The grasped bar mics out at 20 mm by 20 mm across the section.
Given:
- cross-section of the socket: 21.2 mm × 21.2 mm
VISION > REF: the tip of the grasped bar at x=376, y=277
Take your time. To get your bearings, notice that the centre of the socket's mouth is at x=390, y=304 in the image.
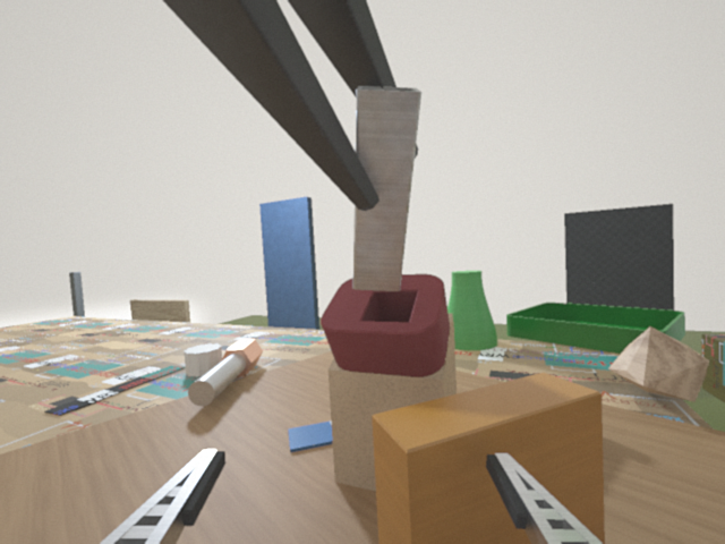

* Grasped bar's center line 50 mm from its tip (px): x=383, y=162
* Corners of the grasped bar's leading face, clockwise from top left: x=355, y=264, x=397, y=266, x=400, y=291, x=352, y=289
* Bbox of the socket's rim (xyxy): [361, 290, 417, 321]
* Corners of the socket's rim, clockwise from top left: x=374, y=291, x=417, y=290, x=408, y=321, x=361, y=320
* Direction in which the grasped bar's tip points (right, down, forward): [-0.03, 0.85, 0.53]
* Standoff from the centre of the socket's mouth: 12.4 mm
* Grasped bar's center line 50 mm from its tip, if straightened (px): x=347, y=165
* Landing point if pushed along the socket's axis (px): x=382, y=299
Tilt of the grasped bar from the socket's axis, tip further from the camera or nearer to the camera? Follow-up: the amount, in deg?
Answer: Further, 3°
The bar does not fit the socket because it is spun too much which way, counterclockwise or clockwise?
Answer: counterclockwise
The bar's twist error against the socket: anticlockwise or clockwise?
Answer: The twist error is anticlockwise.
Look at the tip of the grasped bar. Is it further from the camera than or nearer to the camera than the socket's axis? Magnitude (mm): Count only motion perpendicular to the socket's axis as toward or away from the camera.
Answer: Further, 5.4 mm
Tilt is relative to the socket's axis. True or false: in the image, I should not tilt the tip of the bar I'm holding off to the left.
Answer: True
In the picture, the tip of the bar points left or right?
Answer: left
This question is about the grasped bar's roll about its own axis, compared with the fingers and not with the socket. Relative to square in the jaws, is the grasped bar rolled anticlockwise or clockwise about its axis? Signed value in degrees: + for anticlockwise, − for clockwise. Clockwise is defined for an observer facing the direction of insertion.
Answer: 29
